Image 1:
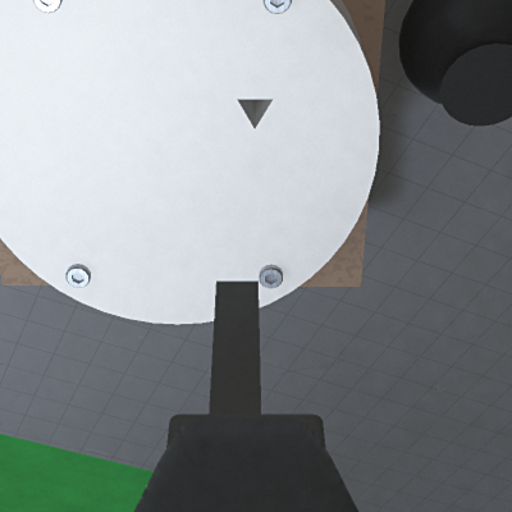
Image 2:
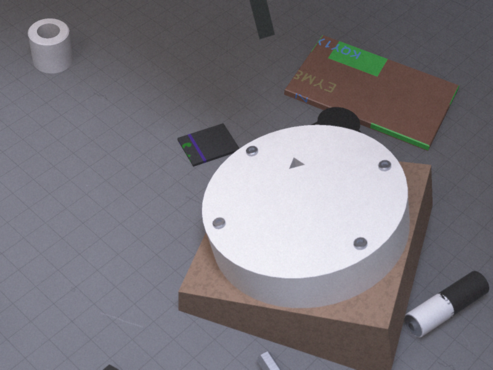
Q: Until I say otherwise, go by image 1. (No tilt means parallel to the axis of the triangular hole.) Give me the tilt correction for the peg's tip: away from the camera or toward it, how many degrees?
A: Toward the camera, 2.4°

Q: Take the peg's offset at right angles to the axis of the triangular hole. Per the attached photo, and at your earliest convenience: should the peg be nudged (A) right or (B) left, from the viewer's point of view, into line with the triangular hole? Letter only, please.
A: A

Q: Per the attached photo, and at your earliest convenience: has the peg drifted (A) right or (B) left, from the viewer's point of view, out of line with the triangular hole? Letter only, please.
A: B

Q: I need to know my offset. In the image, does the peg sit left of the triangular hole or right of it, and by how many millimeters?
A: Left of it, 3.8 mm
